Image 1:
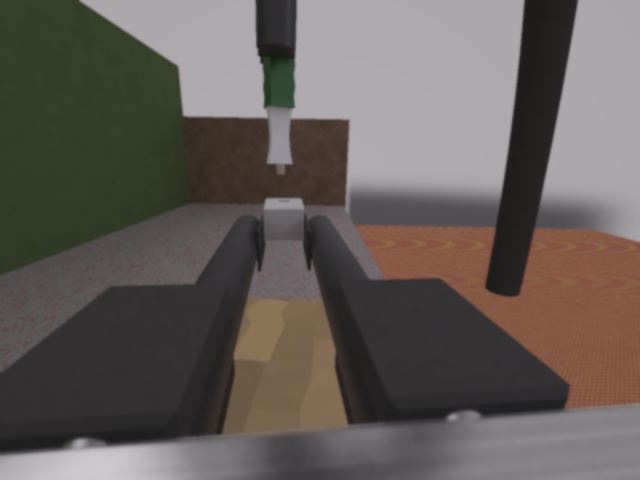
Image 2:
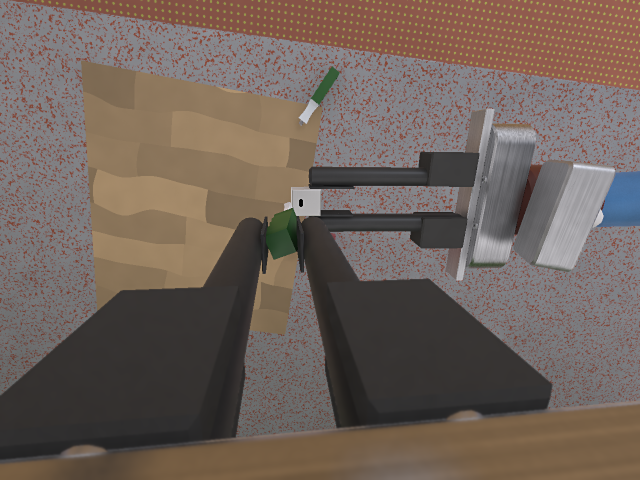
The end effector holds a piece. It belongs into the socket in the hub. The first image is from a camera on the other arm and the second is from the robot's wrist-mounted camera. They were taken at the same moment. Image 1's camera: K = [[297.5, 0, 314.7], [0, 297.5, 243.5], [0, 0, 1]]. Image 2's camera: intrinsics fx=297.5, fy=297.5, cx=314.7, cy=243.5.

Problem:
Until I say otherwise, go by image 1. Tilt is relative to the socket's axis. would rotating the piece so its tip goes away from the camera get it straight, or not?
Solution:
yes
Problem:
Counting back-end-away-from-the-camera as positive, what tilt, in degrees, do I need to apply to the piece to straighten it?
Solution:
-6 degrees
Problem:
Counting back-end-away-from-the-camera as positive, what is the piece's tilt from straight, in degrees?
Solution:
6 degrees
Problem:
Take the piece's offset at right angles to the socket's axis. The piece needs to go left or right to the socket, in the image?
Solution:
Right
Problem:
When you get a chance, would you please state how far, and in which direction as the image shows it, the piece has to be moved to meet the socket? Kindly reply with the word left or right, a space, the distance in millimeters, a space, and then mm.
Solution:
right 2 mm
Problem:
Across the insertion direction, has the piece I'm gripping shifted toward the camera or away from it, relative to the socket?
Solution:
It has shifted away from the camera.
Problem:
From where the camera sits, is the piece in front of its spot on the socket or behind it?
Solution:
behind
